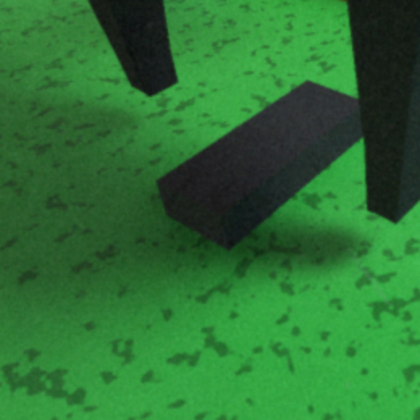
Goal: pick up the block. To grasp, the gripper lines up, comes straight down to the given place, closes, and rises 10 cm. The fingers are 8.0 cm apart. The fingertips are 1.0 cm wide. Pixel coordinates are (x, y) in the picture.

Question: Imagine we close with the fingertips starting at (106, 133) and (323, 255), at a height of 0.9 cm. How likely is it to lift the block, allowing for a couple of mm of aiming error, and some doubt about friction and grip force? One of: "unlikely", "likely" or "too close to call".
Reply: too close to call
